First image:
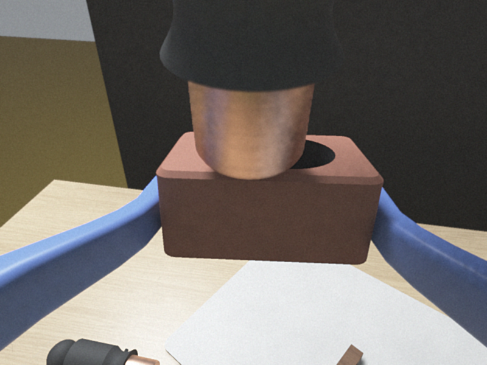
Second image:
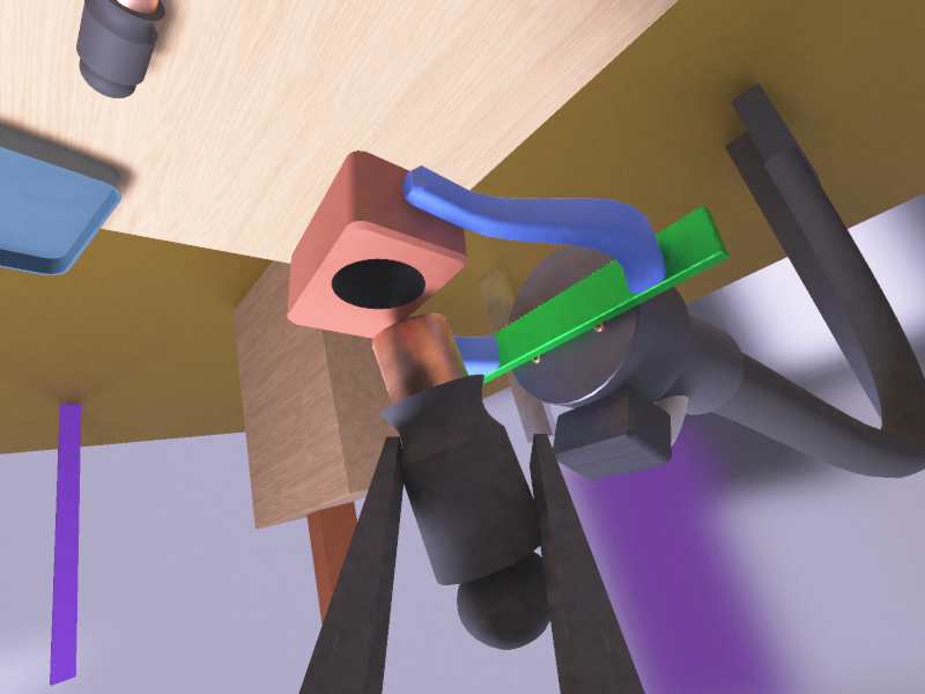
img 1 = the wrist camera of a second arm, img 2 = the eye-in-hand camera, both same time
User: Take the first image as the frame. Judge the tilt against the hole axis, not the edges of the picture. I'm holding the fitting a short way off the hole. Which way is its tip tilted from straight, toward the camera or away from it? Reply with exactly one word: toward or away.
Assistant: away

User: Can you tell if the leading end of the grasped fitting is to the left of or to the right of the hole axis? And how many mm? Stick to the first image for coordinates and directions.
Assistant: 9.3 mm left

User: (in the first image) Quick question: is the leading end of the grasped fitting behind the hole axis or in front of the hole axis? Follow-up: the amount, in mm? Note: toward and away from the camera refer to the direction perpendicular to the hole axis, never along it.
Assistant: 15.2 mm in front

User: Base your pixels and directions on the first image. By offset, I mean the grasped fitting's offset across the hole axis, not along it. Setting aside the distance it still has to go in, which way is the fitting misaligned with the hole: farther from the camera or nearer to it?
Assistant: Nearer

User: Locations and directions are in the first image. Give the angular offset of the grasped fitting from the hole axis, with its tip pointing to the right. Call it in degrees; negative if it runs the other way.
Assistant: -1

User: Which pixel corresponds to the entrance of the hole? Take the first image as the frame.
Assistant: (286, 151)

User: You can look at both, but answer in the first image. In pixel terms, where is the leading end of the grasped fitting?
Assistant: (249, 144)

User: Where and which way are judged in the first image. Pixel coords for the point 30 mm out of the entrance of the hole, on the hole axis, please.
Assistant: (295, 32)

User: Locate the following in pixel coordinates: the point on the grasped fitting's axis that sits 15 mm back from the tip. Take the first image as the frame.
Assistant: (251, 84)

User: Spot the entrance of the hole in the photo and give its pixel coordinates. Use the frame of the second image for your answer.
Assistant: (379, 286)

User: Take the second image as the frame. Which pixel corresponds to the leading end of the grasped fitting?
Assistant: (408, 330)

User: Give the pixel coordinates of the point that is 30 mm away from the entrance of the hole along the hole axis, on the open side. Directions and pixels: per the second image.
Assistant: (382, 385)

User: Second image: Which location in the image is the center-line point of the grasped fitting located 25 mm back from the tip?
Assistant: (436, 404)

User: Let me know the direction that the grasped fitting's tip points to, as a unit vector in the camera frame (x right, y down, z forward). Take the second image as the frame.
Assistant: [-0.36, -0.91, 0.22]

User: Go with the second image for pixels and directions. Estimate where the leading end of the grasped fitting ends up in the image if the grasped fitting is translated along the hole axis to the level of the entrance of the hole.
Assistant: (407, 312)

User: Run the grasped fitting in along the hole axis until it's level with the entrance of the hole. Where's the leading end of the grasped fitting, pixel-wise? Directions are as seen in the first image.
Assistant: (248, 170)

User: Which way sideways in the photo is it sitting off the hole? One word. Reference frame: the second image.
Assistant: right

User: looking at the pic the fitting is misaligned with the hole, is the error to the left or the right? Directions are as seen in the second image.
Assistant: to the right
